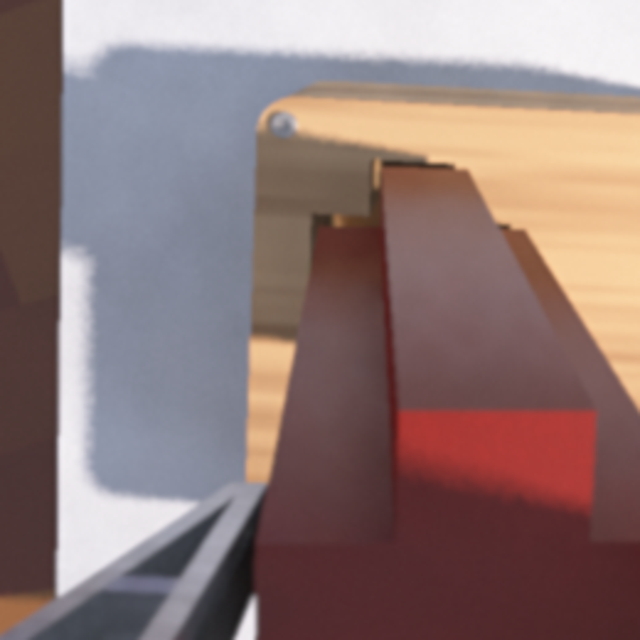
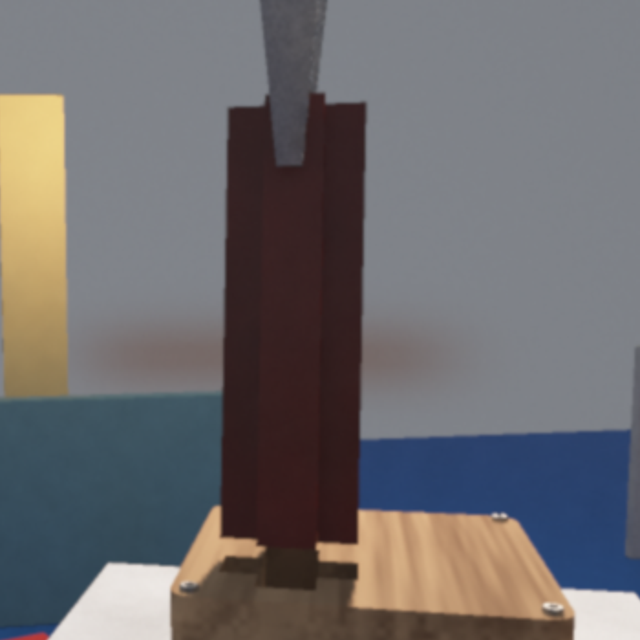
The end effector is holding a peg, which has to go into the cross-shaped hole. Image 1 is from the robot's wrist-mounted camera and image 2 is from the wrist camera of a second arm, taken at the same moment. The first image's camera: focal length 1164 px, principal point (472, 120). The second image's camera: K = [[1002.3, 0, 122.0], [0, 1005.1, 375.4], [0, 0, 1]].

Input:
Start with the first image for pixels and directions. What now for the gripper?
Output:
Swing the peg's back end 6° to the left, pivoting on its tip. Move the peg 3 mm to the left. Then slide it straight in.
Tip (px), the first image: (421, 269)
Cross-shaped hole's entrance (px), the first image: (409, 259)
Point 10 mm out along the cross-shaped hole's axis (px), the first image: (405, 272)
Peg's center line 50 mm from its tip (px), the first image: (437, 354)
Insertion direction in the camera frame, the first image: [0.02, -0.11, 0.99]
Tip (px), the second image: (289, 536)
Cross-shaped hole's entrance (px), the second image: (289, 567)
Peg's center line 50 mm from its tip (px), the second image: (292, 364)
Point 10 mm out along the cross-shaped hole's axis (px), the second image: (289, 533)
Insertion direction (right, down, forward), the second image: [0.01, 0.99, 0.11]
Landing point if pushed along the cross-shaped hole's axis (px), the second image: (288, 564)
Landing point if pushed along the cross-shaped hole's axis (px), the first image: (424, 259)
